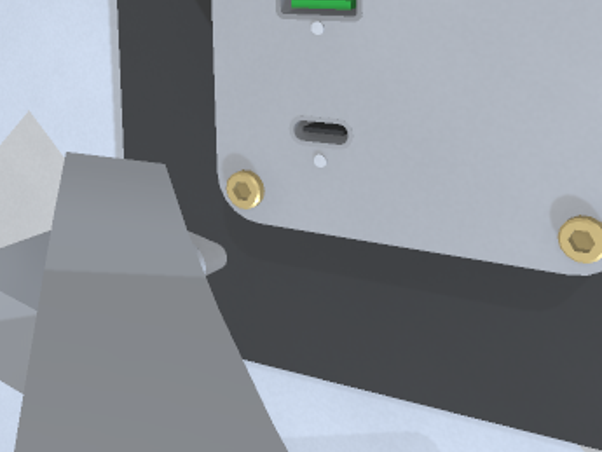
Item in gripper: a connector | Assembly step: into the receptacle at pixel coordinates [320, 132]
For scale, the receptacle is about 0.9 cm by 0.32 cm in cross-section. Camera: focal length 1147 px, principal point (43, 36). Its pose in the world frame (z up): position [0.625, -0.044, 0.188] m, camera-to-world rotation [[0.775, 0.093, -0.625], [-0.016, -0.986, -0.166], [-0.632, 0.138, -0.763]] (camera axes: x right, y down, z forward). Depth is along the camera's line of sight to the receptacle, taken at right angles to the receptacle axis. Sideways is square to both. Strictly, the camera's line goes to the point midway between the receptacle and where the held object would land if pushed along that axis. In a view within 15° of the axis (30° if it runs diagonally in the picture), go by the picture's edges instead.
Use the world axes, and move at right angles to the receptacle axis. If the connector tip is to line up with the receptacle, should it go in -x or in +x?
-x
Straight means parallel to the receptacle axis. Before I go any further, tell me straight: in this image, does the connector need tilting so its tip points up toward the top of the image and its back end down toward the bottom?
Yes
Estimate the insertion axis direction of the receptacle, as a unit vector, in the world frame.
[0.00, 0.00, -1.00]
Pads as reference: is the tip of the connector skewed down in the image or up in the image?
Down
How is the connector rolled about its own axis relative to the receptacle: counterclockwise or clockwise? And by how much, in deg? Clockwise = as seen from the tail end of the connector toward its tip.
Clockwise, 12.5 degrees
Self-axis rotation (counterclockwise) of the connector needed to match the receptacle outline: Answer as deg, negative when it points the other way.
12.5
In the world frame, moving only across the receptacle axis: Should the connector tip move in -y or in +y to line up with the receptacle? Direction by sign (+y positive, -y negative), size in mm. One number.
-5.8
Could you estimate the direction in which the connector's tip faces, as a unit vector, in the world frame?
[0.01, -0.04, -1.00]
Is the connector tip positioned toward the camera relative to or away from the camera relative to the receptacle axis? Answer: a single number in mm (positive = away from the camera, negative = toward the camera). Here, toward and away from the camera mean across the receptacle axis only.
-19.1
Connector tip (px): (191, 244)
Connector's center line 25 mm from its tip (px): (21, 318)
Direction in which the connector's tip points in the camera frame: [0.64, -0.10, 0.76]
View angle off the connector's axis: 36.1 degrees
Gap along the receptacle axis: 67.3 mm
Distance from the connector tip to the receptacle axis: 19.8 mm
